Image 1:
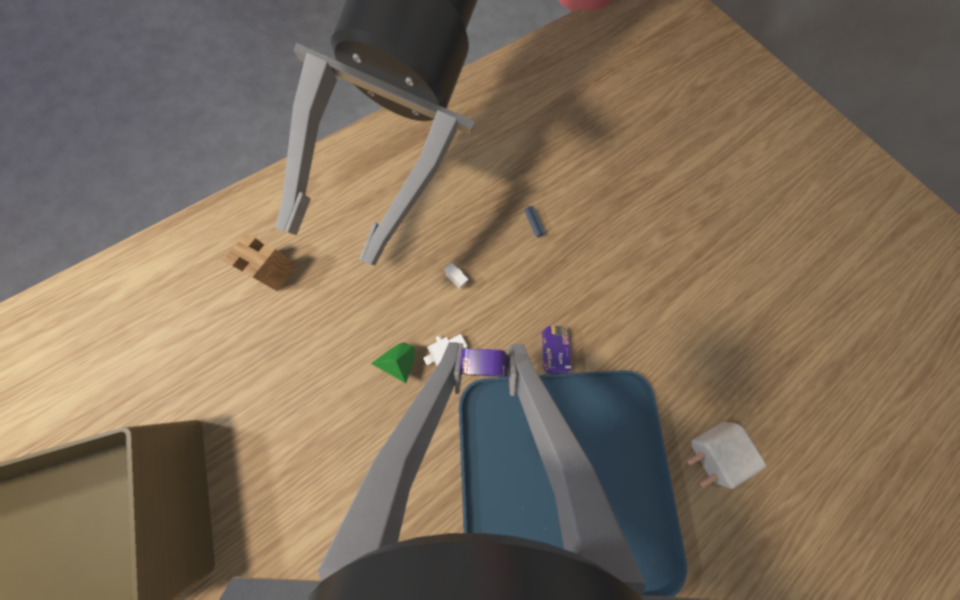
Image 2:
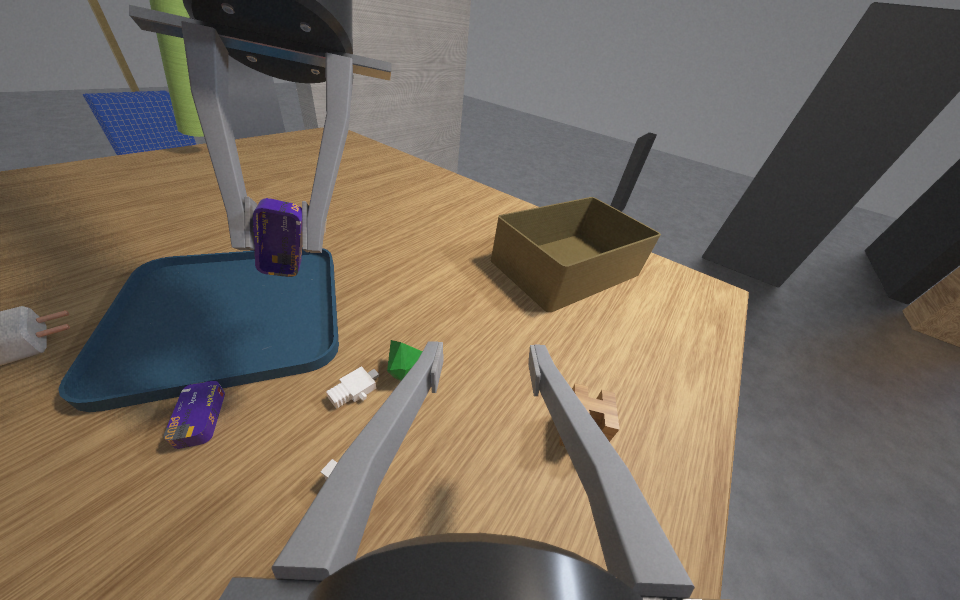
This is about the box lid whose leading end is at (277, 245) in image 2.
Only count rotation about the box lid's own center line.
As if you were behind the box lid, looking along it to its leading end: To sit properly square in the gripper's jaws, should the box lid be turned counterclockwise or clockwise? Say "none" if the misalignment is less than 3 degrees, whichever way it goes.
clockwise

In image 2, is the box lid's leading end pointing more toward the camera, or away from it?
toward
